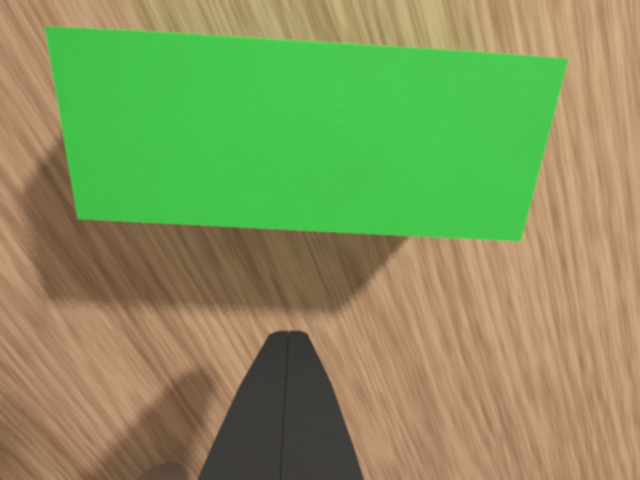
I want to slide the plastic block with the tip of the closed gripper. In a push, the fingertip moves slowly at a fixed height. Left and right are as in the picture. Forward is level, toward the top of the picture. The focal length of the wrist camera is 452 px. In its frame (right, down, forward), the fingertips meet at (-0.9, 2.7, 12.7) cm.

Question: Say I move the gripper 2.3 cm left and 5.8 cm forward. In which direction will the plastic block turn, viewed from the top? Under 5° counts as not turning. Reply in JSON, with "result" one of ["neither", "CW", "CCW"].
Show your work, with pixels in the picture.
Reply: The push goes from (289, 337) to (183, 128).
In the picture, it goes mostly up.
The center of mass is at (308, 124). Projected to the push's height, it's at (306, 138).
The push's line passes left of the center of mass.
Pushing up, left of the center of mass, turns it clockwise.
Answer: {"result": "CW"}
